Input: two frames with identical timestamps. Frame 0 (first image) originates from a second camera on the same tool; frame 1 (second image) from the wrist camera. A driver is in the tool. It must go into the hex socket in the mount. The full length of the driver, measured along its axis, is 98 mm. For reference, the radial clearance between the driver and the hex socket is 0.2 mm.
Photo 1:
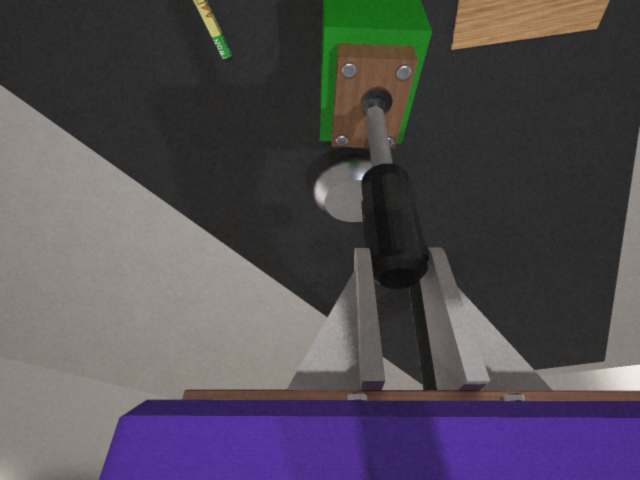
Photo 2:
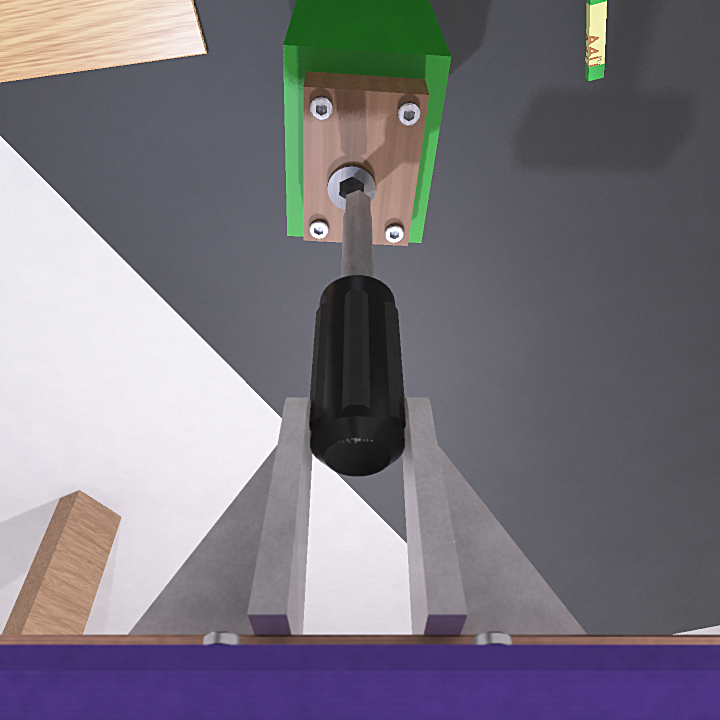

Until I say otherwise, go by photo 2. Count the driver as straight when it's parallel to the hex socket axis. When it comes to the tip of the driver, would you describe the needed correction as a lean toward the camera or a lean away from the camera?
Away
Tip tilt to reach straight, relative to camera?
2° away from the camera.
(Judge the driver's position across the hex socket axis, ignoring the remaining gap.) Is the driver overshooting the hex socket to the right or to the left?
right
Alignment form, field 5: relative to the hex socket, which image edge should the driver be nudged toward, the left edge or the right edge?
Left edge
